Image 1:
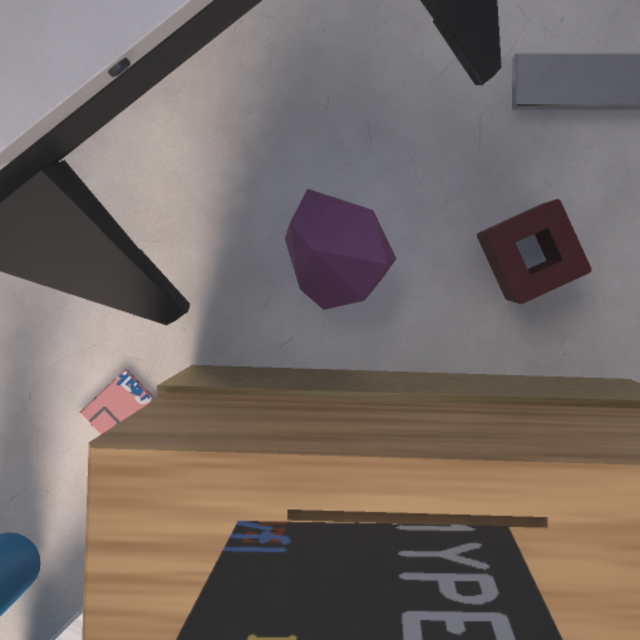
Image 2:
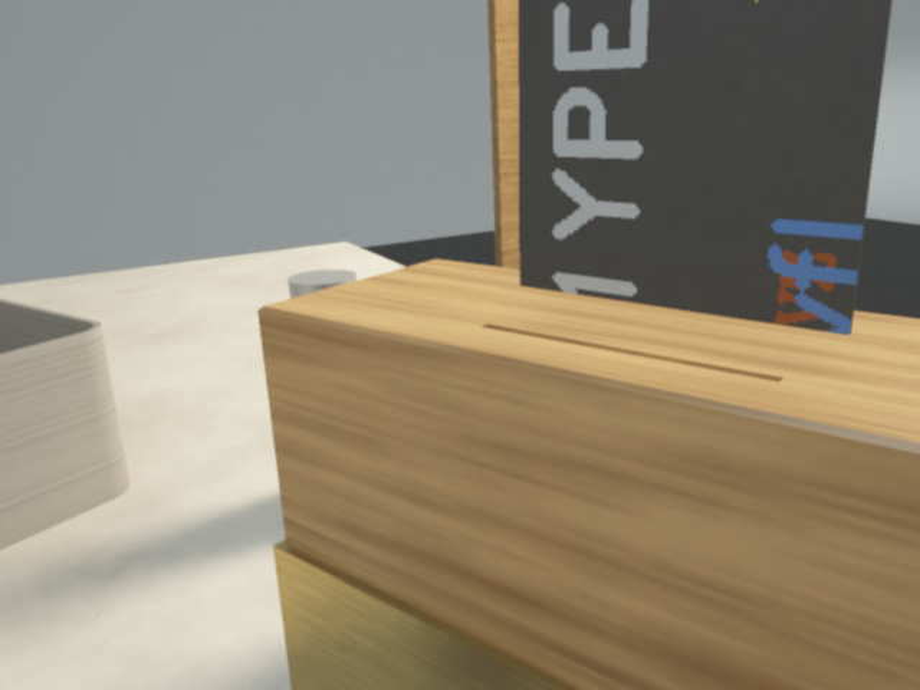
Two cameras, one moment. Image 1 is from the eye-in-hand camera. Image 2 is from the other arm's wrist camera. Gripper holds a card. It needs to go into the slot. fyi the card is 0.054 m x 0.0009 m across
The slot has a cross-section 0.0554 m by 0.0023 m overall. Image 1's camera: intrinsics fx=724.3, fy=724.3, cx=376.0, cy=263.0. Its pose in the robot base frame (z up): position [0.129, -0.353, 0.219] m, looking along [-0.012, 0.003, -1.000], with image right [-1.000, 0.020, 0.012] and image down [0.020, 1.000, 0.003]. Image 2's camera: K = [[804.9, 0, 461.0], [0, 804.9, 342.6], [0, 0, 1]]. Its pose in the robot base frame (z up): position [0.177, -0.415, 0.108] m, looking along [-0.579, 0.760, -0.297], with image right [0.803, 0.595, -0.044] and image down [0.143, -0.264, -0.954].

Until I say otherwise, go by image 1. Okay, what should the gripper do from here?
Move the card 9 mm right and 3 mm away from the camera. Then guide it straight in.
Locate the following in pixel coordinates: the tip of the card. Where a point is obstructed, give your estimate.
[373, 525]
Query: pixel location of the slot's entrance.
[417, 518]
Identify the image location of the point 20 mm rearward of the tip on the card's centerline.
[372, 568]
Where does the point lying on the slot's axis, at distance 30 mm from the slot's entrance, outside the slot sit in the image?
[429, 580]
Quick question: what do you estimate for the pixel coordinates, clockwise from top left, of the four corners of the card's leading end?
[245, 520], [501, 525], [501, 529], [245, 524]
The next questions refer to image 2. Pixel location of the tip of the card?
[664, 307]
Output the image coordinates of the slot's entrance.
[613, 349]
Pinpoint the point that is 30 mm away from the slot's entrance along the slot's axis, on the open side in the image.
[616, 166]
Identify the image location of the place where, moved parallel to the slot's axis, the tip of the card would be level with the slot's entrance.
[662, 361]
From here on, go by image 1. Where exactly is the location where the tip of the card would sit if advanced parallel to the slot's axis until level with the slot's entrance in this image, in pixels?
[372, 509]
